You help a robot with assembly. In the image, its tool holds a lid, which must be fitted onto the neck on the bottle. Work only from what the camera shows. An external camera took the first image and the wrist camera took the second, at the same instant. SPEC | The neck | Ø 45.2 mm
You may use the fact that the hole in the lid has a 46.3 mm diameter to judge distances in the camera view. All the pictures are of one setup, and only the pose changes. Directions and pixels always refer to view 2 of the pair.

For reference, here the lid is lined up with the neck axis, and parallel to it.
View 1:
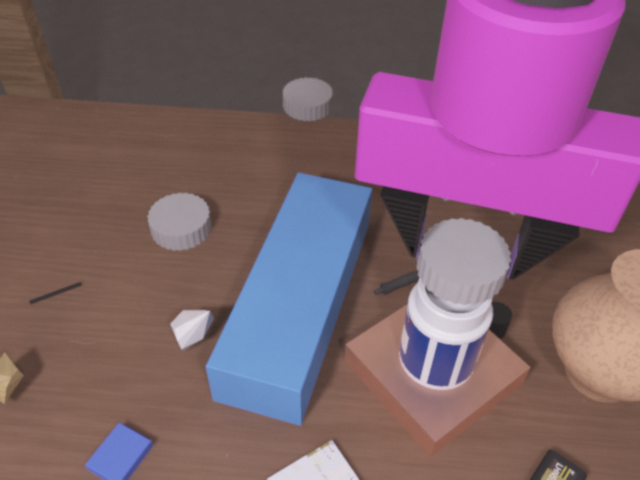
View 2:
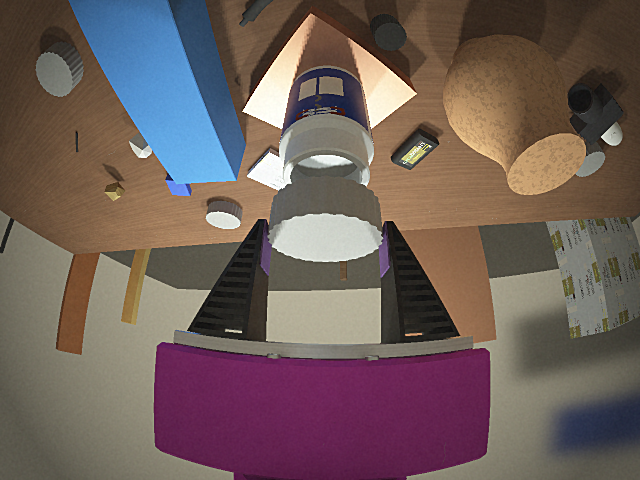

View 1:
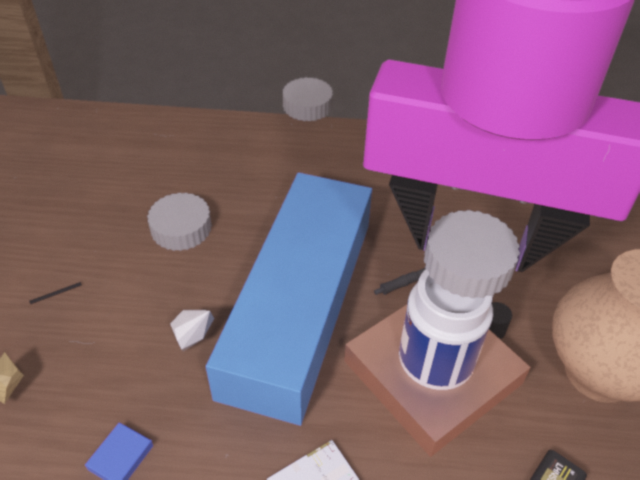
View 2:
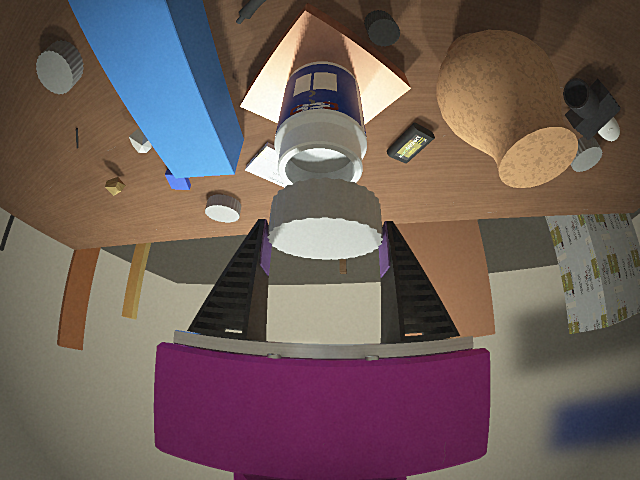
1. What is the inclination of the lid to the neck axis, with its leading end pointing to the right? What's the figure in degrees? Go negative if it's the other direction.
0
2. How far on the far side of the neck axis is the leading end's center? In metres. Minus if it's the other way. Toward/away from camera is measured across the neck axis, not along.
-0.002
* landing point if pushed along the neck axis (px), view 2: [326, 169]
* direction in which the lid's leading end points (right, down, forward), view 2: [0.03, -0.93, 0.36]

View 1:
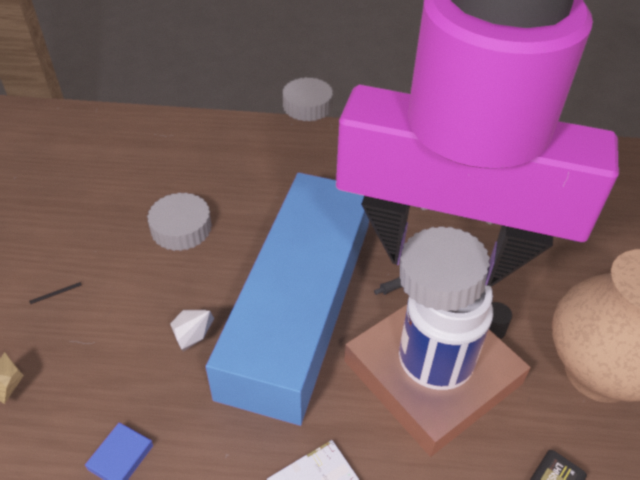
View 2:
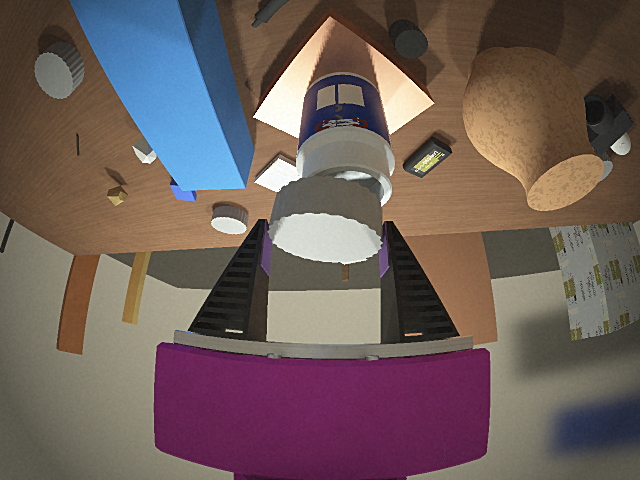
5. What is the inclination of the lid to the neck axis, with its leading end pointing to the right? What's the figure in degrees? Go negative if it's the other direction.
5
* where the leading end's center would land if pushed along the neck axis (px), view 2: [328, 194]
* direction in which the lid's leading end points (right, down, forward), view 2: [0.12, -0.91, 0.41]

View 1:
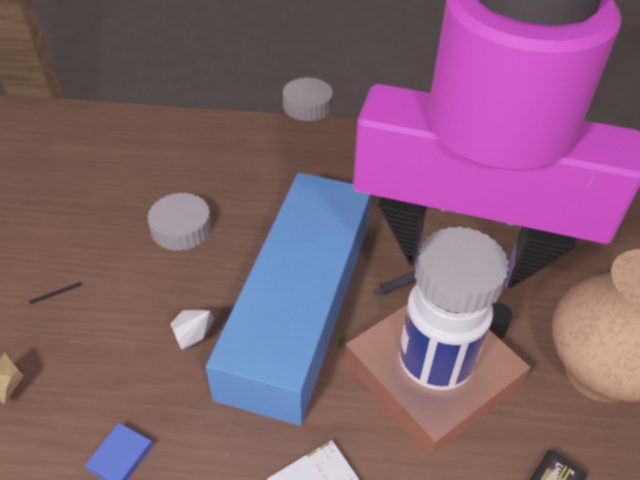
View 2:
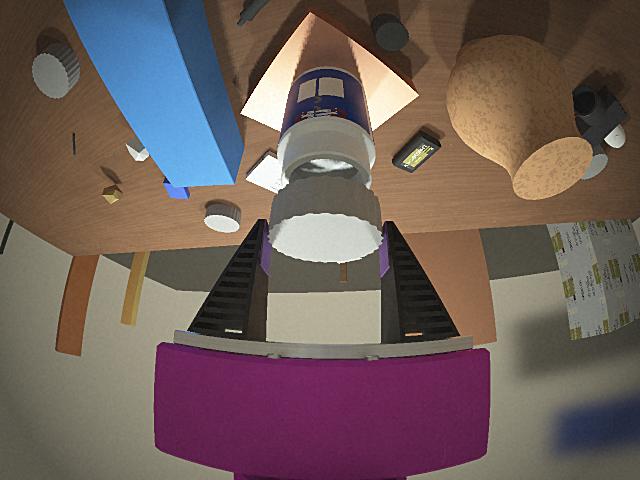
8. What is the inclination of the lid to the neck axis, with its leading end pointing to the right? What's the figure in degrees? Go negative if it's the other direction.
0
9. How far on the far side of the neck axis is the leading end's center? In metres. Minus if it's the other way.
0.003
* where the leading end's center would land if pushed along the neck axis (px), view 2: [326, 187]
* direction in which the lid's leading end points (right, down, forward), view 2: [0.03, -0.91, 0.42]
